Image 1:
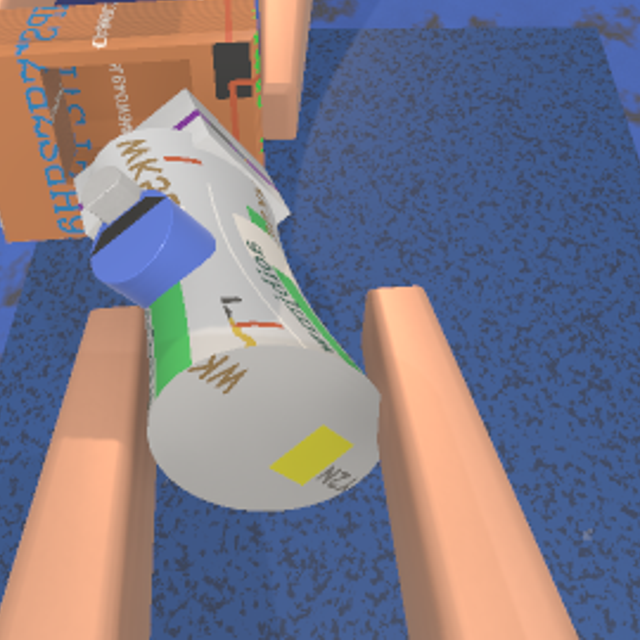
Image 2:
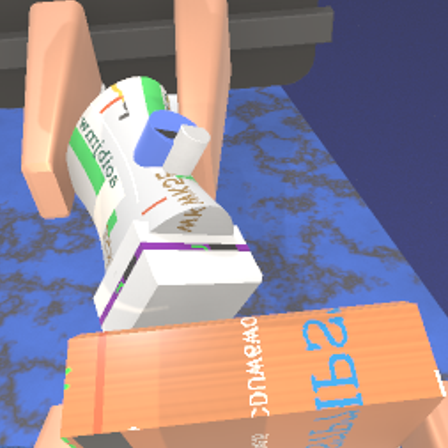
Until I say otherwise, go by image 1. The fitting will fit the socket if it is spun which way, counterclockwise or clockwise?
clockwise

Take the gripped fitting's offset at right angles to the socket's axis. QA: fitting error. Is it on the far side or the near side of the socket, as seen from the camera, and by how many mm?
Far side, 0.8 mm

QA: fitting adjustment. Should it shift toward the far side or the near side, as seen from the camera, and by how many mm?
Near side, 0.8 mm

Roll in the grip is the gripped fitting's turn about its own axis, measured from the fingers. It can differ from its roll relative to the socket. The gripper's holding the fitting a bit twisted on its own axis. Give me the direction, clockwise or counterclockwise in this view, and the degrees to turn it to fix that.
Clockwise, 32°

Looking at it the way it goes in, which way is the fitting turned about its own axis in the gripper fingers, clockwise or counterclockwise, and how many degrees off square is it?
32° counterclockwise

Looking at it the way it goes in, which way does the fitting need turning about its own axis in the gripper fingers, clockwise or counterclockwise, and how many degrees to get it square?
32° clockwise

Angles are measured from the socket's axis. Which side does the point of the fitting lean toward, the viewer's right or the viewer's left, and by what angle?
The viewer's left, 17°

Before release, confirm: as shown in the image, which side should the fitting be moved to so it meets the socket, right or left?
Left

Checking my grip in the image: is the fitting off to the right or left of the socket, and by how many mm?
Right, 9.4 mm
